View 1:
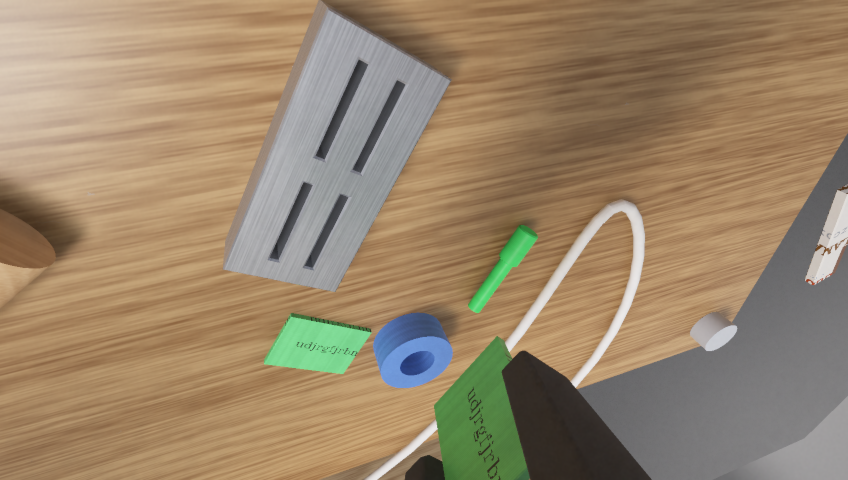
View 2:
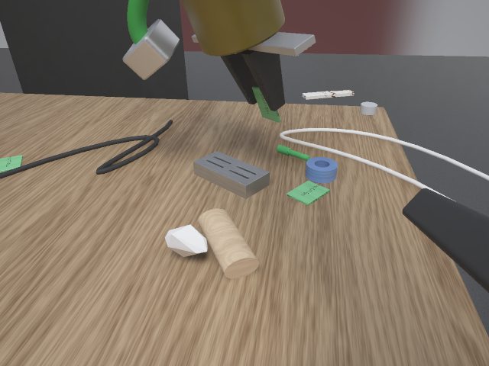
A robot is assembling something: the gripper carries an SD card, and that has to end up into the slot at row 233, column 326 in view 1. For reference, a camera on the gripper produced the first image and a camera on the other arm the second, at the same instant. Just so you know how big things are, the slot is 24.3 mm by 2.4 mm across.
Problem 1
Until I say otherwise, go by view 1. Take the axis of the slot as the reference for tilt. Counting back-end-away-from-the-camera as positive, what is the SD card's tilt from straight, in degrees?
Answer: -18.4 degrees
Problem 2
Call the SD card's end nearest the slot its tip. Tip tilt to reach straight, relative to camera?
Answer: 18.4° toward the camera.
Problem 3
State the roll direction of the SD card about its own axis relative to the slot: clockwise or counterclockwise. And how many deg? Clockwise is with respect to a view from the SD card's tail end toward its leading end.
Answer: clockwise, 9.8°
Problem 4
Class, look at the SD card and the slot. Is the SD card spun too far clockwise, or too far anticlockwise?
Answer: clockwise
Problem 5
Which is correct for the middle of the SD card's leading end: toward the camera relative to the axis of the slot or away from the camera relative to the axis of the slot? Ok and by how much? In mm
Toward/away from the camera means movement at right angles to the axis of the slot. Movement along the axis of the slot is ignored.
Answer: away, 24.3 mm
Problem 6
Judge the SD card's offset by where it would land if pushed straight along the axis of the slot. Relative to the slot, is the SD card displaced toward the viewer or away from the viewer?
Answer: Away from the viewer
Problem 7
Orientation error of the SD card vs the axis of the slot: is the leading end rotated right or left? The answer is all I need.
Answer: right
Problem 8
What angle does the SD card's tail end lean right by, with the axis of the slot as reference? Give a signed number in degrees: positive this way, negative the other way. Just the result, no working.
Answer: -8.9
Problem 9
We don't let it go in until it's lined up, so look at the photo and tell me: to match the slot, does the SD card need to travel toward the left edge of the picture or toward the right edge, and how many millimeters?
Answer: Toward the left edge, 20.6 mm
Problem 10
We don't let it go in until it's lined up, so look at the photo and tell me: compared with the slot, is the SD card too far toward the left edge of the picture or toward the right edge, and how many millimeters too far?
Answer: Toward the right edge, 20.6 mm
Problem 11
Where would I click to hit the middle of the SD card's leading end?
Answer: (467, 372)
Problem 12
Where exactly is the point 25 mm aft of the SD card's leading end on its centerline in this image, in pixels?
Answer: (493, 461)
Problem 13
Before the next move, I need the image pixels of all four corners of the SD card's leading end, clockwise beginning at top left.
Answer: (496, 335), (503, 339), (440, 408), (433, 404)
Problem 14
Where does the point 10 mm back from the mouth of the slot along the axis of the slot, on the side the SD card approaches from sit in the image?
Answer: (331, 255)
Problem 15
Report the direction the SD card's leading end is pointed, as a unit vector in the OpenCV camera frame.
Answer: [-0.09, -0.35, 0.93]
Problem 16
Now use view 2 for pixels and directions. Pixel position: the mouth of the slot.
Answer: (246, 169)
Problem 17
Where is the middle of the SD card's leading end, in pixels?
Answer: (271, 119)
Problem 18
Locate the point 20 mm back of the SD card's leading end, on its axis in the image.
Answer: (265, 100)
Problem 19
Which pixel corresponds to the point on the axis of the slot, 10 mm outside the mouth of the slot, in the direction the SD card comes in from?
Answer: (245, 160)
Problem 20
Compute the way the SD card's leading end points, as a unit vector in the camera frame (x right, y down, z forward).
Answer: [0.32, 0.72, 0.61]
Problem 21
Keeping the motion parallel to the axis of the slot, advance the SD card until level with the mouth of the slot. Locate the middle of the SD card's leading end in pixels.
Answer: (270, 159)
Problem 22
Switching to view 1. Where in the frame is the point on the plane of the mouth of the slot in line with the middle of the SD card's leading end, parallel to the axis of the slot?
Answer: (416, 268)
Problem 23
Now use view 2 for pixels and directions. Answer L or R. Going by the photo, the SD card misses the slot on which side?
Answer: R
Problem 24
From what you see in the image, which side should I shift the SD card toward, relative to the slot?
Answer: The left
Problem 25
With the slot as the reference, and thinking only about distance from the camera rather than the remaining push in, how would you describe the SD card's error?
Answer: Further from the camera than the target
